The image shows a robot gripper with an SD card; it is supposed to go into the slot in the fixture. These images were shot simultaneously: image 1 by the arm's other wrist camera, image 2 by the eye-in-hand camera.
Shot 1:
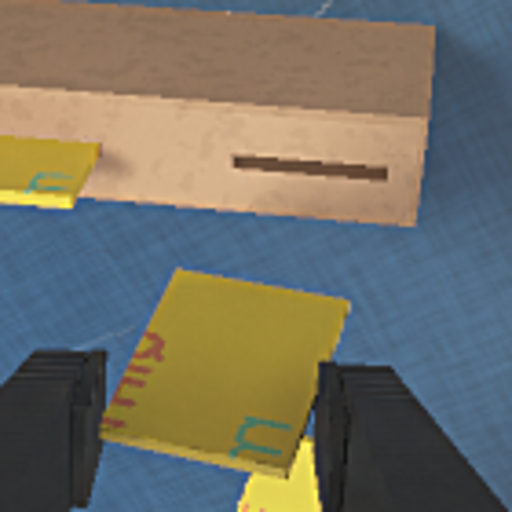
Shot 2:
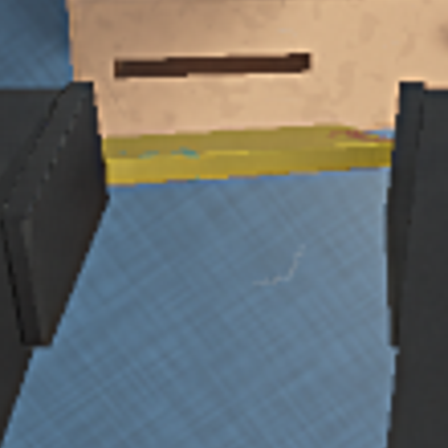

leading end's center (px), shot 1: (262, 289)
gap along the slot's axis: 39.2 mm

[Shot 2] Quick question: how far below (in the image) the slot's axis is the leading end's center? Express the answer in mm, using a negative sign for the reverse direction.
-0.1
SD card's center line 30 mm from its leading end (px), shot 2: (254, 161)
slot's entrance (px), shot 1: (309, 167)

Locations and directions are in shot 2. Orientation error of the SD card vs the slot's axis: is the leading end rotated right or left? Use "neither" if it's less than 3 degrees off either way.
left
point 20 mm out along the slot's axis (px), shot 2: (205, 100)

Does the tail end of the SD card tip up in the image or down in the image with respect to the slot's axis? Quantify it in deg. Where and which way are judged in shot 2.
up, 10 degrees

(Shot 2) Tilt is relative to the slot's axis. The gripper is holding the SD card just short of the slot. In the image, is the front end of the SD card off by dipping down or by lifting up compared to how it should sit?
down
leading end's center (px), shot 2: (221, 140)
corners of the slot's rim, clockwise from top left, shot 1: (233, 154), (388, 167), (387, 181), (232, 168)
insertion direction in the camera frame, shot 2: [-0.12, -0.24, 0.96]
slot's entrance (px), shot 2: (213, 65)
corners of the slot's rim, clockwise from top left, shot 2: (113, 59), (311, 53), (312, 72), (114, 78)
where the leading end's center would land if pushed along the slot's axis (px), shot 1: (292, 166)
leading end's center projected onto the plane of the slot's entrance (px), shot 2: (234, 64)

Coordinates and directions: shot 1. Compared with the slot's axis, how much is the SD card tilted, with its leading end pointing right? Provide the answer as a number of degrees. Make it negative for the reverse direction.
+6

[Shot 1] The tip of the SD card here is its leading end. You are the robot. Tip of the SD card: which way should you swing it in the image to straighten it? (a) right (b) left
b
